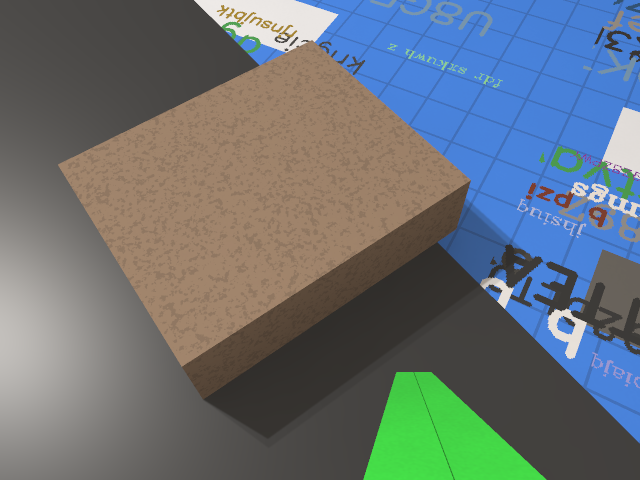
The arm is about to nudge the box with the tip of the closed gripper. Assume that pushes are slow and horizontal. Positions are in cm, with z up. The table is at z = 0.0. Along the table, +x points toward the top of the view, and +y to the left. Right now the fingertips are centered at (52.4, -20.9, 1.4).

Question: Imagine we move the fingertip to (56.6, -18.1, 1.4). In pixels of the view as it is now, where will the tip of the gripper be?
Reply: (298, 242)

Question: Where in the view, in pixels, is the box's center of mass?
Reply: (264, 198)

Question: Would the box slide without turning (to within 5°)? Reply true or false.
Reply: true
